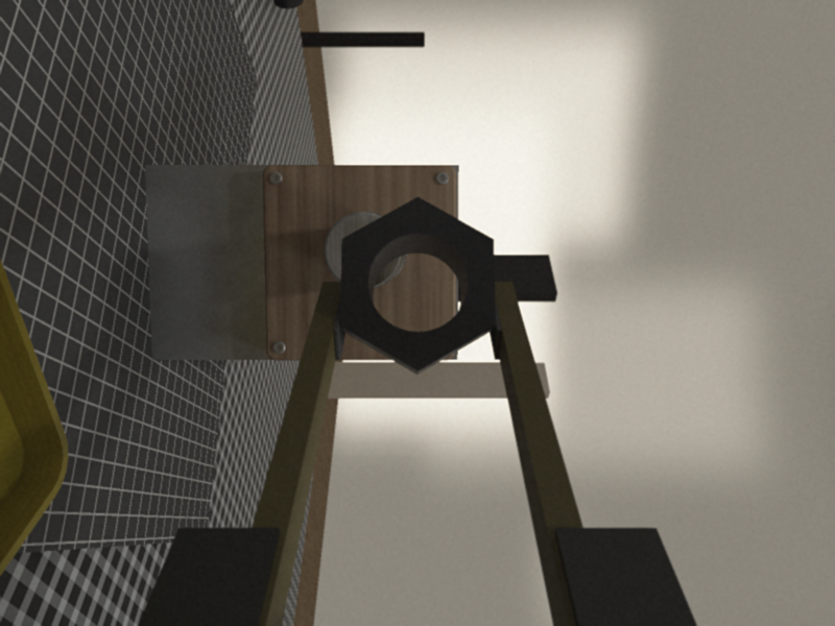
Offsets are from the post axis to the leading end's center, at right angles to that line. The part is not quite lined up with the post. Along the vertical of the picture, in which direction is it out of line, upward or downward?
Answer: Downward
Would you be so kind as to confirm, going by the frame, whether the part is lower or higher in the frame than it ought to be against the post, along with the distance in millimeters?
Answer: Lower, 12.9 mm
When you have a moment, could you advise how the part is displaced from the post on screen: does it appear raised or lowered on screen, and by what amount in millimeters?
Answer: Lowered, 12.9 mm
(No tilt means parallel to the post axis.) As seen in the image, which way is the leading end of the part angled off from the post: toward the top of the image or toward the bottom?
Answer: bottom
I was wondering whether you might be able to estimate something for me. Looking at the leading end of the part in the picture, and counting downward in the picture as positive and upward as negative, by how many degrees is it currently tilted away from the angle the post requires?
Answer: +13°
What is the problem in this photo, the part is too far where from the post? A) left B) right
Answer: B
